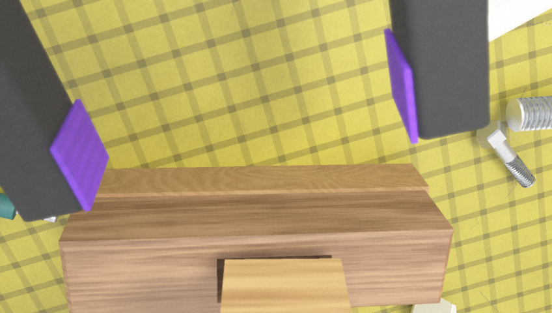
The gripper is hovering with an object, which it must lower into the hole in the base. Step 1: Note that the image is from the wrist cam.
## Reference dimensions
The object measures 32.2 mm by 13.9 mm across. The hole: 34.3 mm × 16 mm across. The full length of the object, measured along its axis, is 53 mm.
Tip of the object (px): (282, 278)
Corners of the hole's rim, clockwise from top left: (216, 258), (332, 254), (328, 297), (217, 302)
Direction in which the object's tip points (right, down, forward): [-0.02, -0.48, 0.88]
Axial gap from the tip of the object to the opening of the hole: 8 mm
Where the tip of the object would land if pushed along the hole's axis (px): (279, 261)
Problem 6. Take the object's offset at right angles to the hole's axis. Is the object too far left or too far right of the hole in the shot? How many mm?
Right, 2 mm
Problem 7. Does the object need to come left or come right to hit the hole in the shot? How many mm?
Left, 2 mm
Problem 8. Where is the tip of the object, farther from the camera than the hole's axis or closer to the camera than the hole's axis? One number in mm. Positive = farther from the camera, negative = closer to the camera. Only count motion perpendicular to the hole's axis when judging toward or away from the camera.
-6
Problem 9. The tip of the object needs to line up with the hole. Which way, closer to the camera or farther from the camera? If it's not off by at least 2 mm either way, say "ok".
Farther
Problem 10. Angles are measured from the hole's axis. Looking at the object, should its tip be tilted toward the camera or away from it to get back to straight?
away
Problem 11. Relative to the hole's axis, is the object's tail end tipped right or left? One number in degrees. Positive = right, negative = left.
-5
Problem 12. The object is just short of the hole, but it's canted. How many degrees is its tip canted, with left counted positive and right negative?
-5°
